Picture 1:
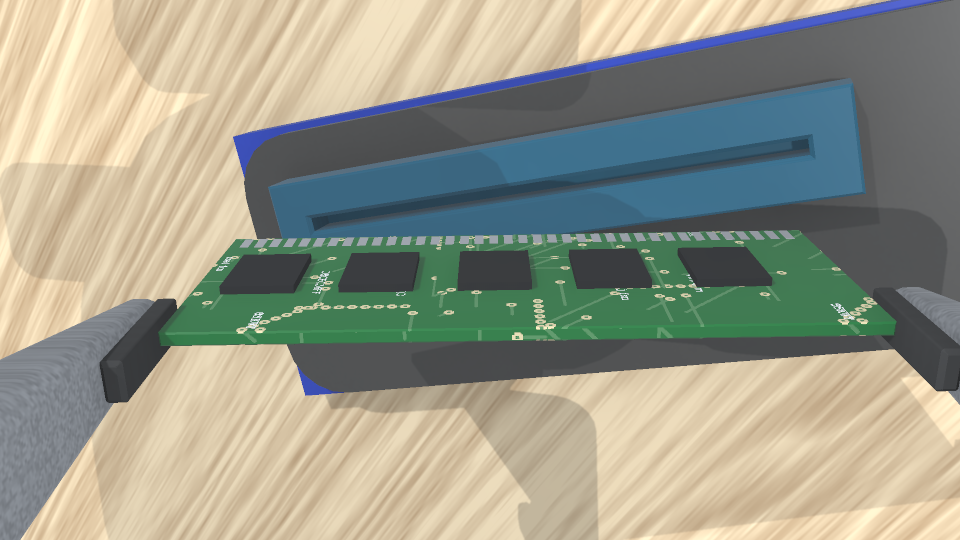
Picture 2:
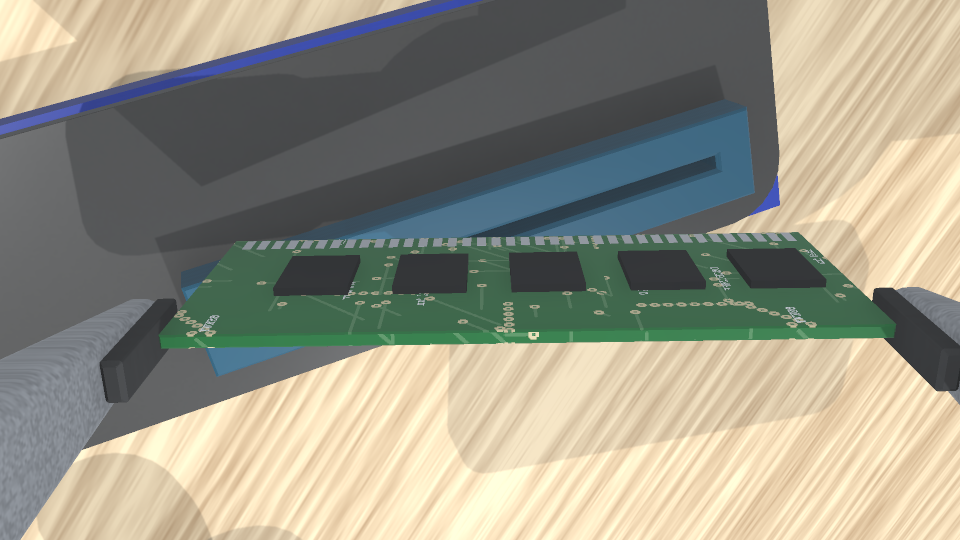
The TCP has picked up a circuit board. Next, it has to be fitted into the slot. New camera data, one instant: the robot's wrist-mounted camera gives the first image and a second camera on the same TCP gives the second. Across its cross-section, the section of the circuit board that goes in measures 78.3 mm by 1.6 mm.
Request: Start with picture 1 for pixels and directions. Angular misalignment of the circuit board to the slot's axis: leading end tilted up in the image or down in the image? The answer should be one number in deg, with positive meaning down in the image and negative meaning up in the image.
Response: -2
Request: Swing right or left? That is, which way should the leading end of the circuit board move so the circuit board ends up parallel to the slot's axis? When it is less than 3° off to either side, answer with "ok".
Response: right
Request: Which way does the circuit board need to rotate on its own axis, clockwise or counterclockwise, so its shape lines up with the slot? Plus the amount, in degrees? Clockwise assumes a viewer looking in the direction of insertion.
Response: 12° counterclockwise
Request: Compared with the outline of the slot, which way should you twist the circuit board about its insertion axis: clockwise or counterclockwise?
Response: Twist it counterclockwise.
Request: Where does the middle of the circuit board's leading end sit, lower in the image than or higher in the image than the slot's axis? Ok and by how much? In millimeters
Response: 4.0 mm lower
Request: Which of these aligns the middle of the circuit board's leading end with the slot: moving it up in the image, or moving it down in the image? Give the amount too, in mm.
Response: 4.0 mm up
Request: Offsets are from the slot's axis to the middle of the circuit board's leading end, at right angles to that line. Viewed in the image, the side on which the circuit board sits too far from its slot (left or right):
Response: Right
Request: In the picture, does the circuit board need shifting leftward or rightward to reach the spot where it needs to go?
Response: It needs shifting leftward.
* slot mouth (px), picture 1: [534, 190]
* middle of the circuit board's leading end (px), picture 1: [516, 239]
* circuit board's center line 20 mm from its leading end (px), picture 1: [521, 291]
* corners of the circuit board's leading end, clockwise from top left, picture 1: [248, 238], [785, 229], [784, 240], [249, 249]
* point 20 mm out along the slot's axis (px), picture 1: [495, 223]
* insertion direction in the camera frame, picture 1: [0.31, -0.29, 0.90]
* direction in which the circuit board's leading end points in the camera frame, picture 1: [0.01, -0.34, 0.94]
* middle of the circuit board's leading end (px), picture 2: [516, 241]
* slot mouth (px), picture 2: [492, 237]
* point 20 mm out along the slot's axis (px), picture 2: [538, 284]
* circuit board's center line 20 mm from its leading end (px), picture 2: [521, 293]
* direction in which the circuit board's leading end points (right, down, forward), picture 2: [0.01, -0.34, 0.94]
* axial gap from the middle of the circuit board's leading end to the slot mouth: 13.4 mm
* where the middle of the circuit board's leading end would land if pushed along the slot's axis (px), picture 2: [487, 213]
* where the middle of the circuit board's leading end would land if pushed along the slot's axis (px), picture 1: [540, 216]
